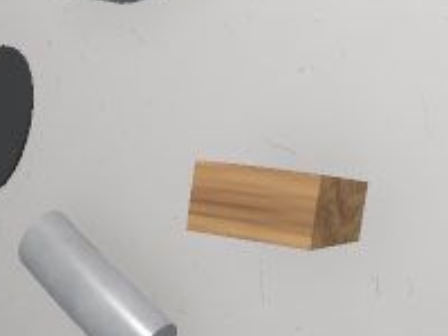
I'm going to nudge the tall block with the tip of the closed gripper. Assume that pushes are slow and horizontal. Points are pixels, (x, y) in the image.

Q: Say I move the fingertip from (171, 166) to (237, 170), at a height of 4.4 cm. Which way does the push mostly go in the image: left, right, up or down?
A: right

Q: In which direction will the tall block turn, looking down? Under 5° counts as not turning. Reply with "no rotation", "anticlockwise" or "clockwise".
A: clockwise
